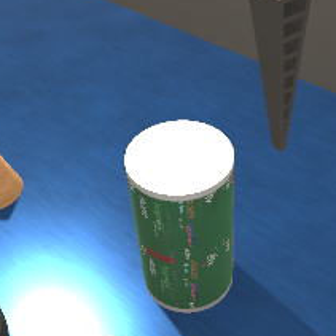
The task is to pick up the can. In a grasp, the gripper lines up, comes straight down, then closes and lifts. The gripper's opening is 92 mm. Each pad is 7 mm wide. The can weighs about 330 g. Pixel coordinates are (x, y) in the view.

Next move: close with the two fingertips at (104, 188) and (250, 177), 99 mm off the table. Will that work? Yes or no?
Yes
